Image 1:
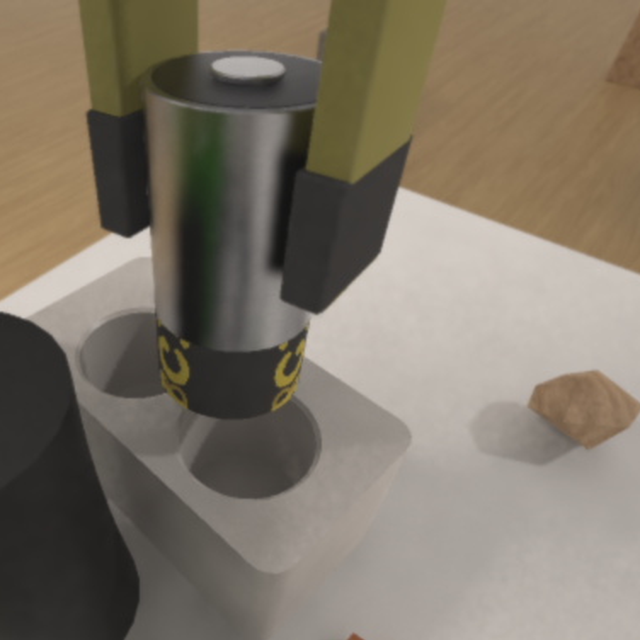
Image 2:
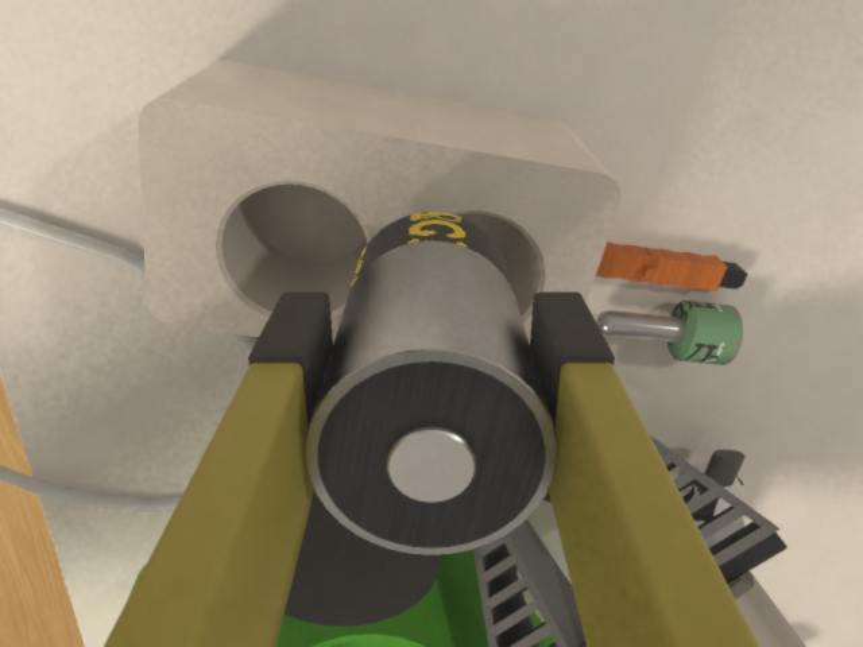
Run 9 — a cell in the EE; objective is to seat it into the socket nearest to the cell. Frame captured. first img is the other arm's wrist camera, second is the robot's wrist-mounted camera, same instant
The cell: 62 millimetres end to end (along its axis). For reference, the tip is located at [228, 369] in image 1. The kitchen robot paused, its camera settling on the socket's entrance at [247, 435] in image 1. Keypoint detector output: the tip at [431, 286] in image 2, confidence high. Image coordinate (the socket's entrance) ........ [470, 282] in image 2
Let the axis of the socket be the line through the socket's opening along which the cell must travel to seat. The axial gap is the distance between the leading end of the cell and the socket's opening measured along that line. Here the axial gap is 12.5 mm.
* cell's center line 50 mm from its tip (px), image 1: [242, 149]
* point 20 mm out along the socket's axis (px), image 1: [252, 380]
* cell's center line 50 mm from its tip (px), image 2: [431, 415]
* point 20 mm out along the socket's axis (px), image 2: [478, 325]
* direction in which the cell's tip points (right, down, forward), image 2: [0.00, -0.43, 0.90]
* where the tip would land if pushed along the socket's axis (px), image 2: [429, 261]
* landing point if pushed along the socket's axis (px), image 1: [227, 403]

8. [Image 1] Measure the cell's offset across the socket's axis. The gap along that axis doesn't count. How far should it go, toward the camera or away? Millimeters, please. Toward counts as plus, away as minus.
+9.7 mm

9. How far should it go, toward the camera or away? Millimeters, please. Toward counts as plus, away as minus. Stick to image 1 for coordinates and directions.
+9.7 mm

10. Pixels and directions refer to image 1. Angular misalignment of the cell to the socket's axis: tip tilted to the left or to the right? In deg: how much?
left, 1°

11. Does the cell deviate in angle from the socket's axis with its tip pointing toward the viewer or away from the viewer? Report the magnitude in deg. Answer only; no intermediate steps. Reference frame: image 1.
toward, 5°
